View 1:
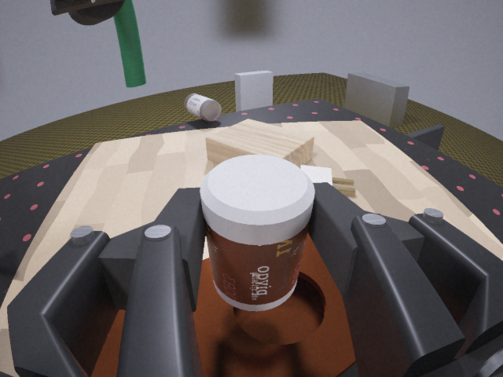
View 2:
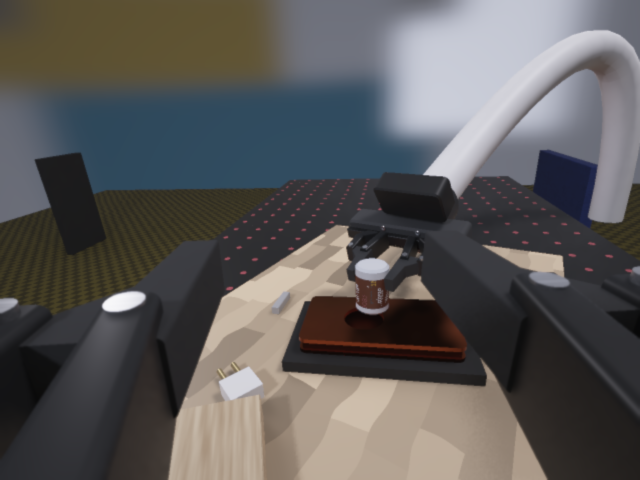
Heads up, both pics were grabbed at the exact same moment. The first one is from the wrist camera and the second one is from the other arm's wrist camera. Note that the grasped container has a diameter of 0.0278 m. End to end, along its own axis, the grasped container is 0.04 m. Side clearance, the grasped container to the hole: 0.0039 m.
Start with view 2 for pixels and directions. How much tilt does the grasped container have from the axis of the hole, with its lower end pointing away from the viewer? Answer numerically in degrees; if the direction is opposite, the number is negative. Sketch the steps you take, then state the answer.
If it were straight, the grasped container would be seen about 58° from end-on
It's seen about 60° from end-on
Its rear end leans 60 - 58 = 2° away from the viewer, so its lower end points toward the viewer
=> -2

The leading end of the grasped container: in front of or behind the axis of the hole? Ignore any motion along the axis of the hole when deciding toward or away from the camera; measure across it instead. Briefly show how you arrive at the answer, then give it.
View 2: lower end at (372,307), hole at (363,317)
View 1: lower end at (254,278), hole at (279,302)
Let g be the gap along the axis, d the offset away from view 2's camera, and s the offset to the right in view 2
s ≈ 7.4 mm
In view 2 it looks 9.1 mm out along the axis: 0.83 g + 0.56 d - 0.01 s = 9.1
In view 1 it looks 7.2 mm out along the axis: 0.53 g - 0.61 d - 0.59 s = 7.2
Solving: g = 15.0 mm, d = -5.9 mm
=> In front
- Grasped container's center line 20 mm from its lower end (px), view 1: (256,237)
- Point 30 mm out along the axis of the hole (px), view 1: (286,249)
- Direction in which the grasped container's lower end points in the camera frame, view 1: [-0.01, 0.81, 0.58]
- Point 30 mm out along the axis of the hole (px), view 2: (363,288)
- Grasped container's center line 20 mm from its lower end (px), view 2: (372,286)
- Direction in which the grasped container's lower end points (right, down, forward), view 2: [0.05, 0.94, 0.33]
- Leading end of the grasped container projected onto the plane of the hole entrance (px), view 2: (372,321)
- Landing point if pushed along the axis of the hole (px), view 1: (255,301)

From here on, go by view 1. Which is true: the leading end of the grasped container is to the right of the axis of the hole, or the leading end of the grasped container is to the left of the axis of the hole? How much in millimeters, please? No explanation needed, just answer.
9.4 mm left

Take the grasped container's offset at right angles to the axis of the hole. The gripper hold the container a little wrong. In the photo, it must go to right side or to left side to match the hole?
Right side

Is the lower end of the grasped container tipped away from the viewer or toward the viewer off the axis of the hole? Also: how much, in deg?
2 deg away

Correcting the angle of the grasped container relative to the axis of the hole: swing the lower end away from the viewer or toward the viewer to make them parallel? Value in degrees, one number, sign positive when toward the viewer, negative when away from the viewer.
2
